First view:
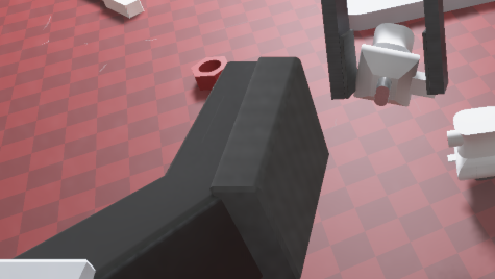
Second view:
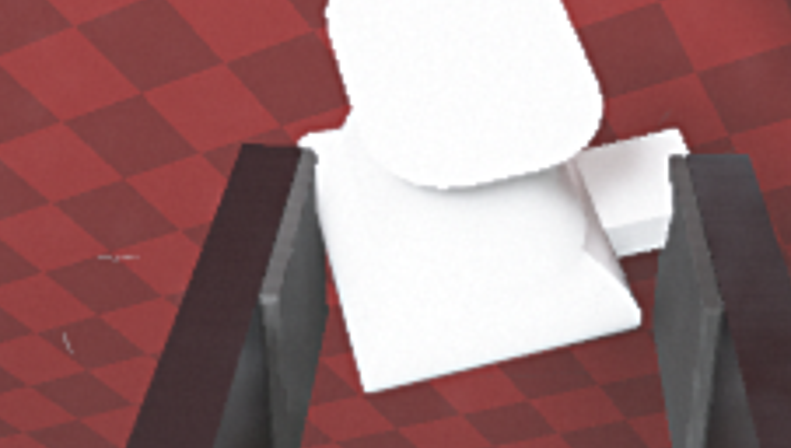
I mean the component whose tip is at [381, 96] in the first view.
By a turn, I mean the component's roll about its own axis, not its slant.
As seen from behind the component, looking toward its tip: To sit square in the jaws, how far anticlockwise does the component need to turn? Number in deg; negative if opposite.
-17
